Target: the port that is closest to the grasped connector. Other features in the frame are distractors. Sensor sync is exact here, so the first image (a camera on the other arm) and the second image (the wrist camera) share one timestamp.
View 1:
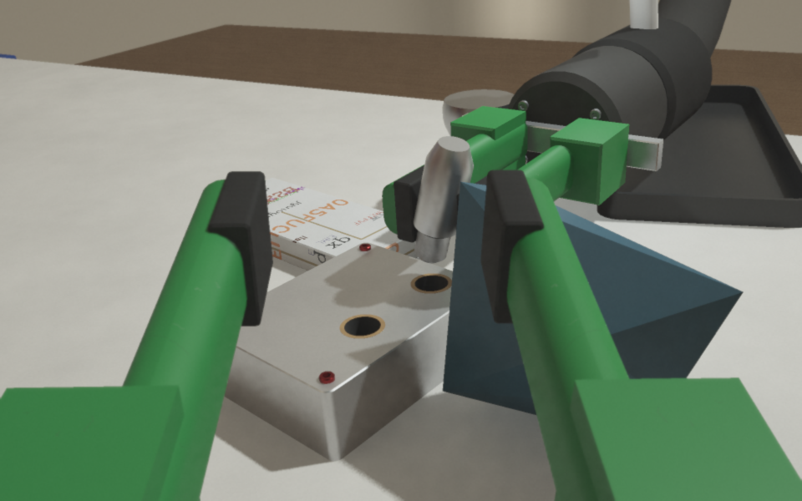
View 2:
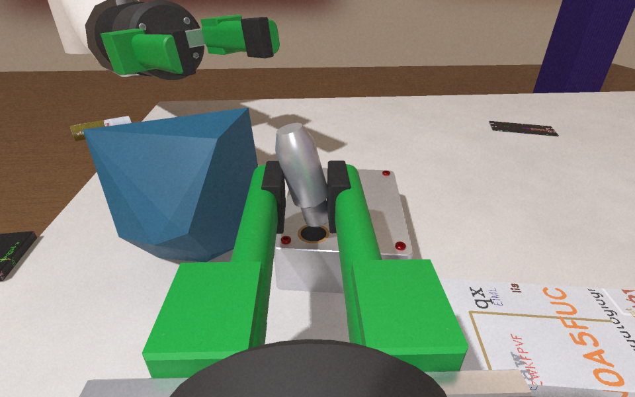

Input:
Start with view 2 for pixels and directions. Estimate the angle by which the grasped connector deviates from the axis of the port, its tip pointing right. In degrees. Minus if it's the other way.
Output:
+15
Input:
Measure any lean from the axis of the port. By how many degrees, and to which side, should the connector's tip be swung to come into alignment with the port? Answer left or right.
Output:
15 degrees, left
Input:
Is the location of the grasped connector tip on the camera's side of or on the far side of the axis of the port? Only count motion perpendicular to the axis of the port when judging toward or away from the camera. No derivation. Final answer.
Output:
Camera's side
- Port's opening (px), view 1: [431, 283]
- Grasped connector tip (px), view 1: [429, 256]
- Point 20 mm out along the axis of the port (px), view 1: [429, 234]
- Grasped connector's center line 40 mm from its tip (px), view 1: [449, 161]
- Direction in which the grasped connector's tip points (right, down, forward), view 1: [-0.15, 0.81, 0.57]
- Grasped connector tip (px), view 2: [318, 221]
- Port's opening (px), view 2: [313, 233]
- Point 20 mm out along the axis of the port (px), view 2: [313, 198]
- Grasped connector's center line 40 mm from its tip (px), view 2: [294, 143]
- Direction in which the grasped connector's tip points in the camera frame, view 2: [0.25, 0.82, 0.51]
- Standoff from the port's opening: 9.1 mm
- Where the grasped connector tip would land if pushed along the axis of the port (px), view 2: [318, 237]
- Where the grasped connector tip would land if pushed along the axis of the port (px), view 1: [430, 278]
